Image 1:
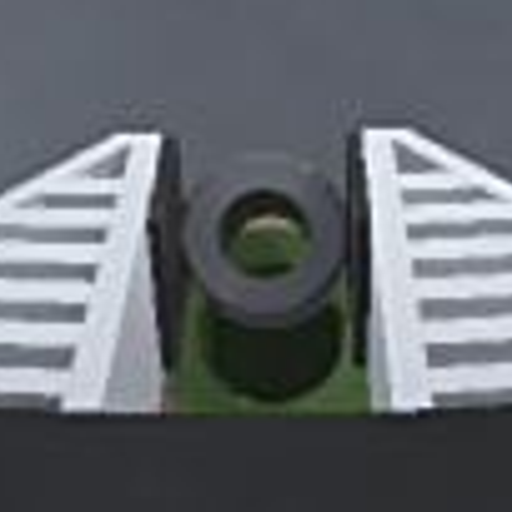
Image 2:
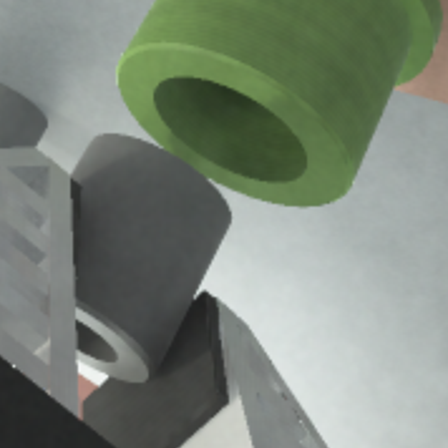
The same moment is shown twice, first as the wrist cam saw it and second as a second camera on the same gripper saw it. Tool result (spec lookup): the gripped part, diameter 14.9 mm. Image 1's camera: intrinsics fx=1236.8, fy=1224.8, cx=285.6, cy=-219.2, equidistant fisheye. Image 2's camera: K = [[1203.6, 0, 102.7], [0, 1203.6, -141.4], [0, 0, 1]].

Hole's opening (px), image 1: [271, 332]
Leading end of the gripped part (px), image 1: [269, 256]
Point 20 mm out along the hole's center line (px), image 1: [261, 318]
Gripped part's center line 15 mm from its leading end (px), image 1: [263, 234]
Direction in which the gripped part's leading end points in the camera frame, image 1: [0.02, 0.50, 0.87]
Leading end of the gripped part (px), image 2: [159, 184]
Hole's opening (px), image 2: [228, 130]
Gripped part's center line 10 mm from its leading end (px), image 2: [107, 277]
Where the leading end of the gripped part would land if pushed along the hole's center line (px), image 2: [182, 141]
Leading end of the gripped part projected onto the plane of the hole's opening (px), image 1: [272, 262]
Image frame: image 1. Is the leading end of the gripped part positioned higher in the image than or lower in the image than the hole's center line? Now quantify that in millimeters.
Higher, 8 mm
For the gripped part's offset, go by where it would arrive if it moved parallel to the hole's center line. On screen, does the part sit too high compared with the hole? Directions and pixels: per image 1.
Yes
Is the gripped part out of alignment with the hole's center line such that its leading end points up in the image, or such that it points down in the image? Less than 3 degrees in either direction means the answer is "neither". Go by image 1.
neither
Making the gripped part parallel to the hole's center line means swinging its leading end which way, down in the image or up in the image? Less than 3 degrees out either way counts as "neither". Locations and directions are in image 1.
neither
